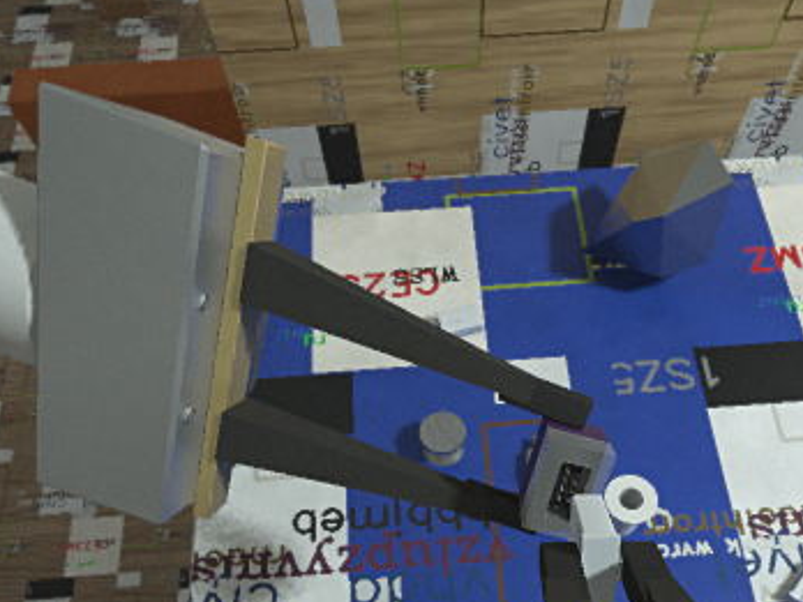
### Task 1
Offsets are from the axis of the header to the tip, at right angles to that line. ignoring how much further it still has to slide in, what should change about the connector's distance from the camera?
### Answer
make it closer
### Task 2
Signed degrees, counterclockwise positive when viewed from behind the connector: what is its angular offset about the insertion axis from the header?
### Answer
+16
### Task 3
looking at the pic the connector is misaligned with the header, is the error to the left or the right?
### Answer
to the right
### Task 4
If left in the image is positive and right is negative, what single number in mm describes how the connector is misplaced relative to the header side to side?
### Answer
-2.5 mm
